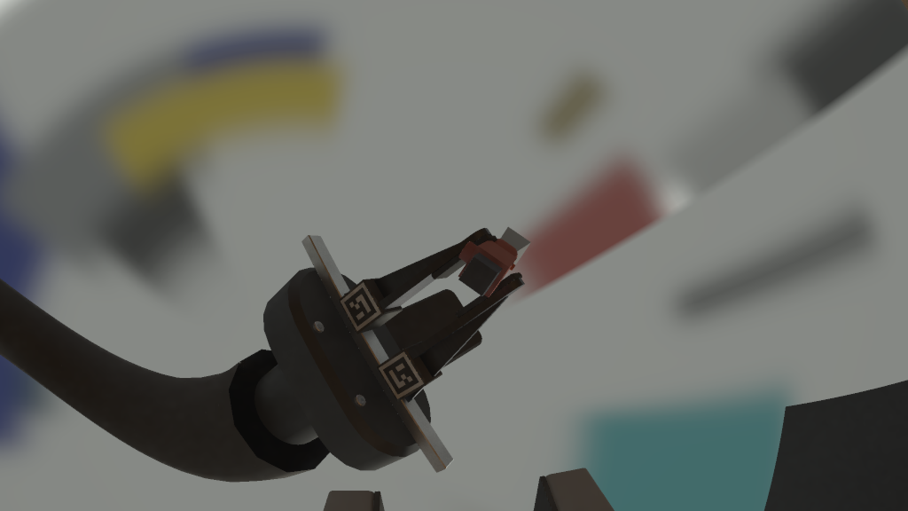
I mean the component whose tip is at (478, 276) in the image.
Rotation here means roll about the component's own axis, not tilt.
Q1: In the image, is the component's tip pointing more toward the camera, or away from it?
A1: toward
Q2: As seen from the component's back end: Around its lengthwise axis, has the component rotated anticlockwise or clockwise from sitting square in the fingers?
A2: clockwise
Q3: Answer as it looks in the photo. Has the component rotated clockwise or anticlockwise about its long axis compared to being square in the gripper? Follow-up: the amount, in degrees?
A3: anticlockwise, 20°
